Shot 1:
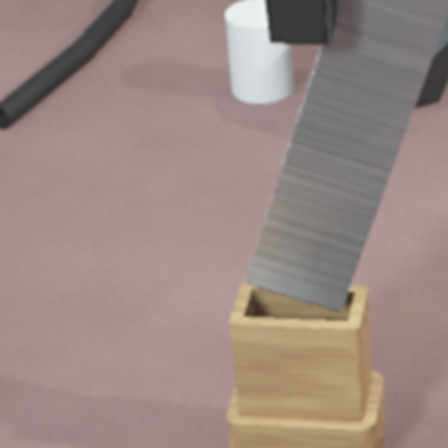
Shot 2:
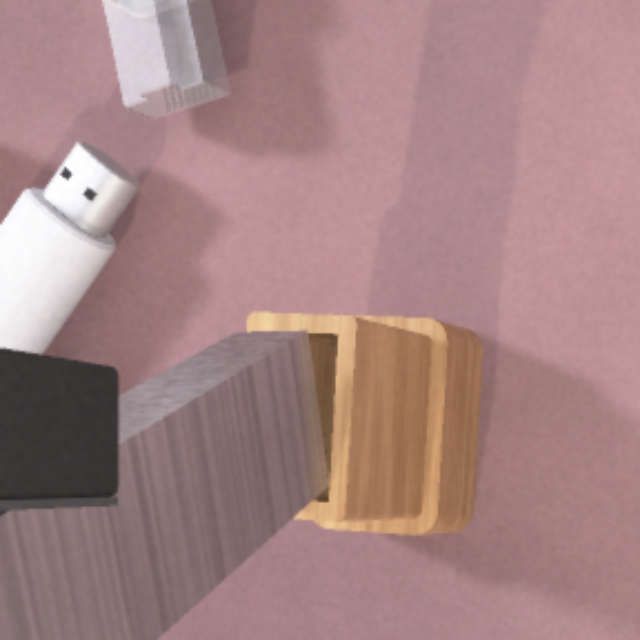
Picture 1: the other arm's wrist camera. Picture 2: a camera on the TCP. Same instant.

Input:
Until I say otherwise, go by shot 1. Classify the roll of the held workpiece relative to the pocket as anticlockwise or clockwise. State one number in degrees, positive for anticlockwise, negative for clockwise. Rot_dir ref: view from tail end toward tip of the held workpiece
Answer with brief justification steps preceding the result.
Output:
Across its tip, its midline runs from (249, 274) to (339, 301)
Matched to the pocket, that would run from (250, 273) to (338, 303)
So it's rolled about 3° anticlockwise
So: 3
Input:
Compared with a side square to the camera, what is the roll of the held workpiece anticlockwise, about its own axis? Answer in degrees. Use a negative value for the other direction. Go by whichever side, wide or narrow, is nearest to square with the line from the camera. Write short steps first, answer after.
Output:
Across its tip, its midline runs from (249, 274) to (339, 301)
Square to the camera, that would run from (250, 273) to (338, 303)
So it's rolled about 4° anticlockwise
So: 4
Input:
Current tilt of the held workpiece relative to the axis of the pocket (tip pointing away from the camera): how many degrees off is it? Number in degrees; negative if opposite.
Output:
-2
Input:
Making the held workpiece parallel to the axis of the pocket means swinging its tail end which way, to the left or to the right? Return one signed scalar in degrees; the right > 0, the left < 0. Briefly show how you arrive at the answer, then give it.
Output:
Tip at (294, 288)
50 mm back along its center line: (382, 32)
If it were straight, that would be at (275, 27)
The difference has a component of 107.1 px to the right
At about 6.3 px/mm, that's 107.1 / 6.3 = 17.0 mm
Its tail end leans asin(17.0 / 50) = 20° that way, so its tip points to the left
So: -20
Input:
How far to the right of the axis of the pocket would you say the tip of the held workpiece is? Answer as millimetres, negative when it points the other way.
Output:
-0.6
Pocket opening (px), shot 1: (299, 304)
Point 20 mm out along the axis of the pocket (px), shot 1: (292, 206)
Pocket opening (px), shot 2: (295, 416)
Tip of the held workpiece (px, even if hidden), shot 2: (285, 408)
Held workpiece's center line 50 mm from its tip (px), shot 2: (23, 593)
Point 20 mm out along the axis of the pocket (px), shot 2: (192, 406)
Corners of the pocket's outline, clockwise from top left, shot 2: (263, 331), (338, 334), (328, 502), (253, 497)
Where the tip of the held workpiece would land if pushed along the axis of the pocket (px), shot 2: (299, 409)
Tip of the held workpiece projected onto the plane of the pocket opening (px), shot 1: (295, 303)
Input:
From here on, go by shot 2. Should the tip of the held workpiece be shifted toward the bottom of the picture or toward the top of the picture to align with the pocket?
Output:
Down
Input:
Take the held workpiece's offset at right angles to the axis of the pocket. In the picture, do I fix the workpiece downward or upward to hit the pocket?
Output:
Fix it downward in the picture.
